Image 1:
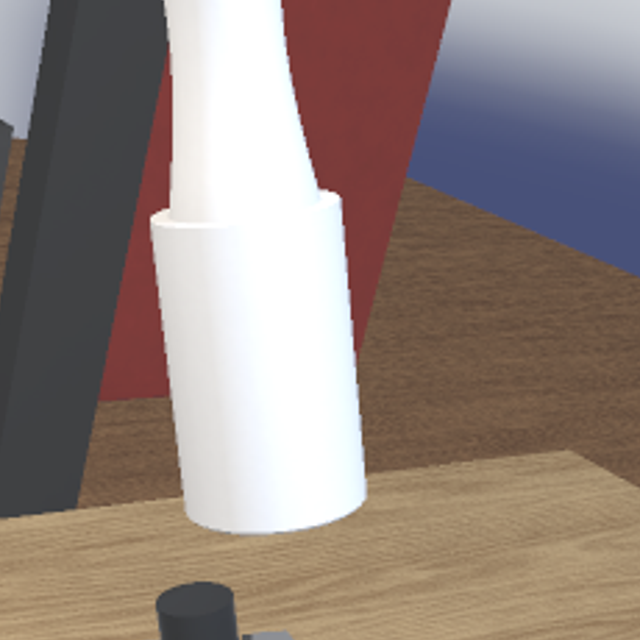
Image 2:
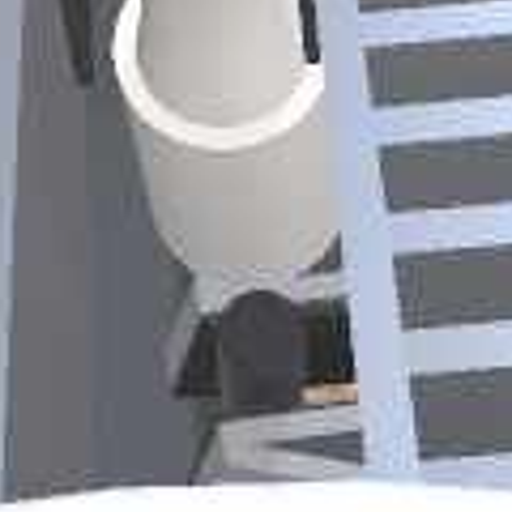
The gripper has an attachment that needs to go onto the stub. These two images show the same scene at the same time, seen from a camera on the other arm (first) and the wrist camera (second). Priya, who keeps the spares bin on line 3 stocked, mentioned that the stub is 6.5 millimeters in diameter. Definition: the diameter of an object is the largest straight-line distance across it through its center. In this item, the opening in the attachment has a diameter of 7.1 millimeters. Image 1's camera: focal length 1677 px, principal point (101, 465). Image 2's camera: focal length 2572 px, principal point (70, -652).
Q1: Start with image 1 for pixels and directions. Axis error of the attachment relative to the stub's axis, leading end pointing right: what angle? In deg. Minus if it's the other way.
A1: 0
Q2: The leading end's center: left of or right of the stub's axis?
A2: Right
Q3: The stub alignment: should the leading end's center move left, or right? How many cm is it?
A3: Left, 0.8 cm
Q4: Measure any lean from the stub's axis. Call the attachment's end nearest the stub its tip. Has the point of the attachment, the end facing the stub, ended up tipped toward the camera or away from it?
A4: Toward the camera
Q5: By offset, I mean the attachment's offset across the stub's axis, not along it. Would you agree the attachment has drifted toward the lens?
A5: Yes
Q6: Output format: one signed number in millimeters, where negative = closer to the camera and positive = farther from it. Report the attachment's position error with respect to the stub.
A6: -1
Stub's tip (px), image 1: (194, 598)
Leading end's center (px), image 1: (275, 504)
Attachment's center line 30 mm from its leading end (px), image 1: (236, 130)
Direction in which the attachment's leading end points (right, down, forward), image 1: [0.13, 0.95, 0.30]
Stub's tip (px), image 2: (261, 333)
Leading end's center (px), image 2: (249, 190)
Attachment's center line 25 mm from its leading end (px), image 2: (221, 37)
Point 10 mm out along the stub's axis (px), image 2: (259, 282)
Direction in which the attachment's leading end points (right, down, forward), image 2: [0.12, 0.65, 0.75]
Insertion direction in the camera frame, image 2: [0.07, 0.65, 0.75]
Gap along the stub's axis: 0.8 cm
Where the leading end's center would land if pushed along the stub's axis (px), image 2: (250, 233)
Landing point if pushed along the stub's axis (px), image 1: (285, 592)
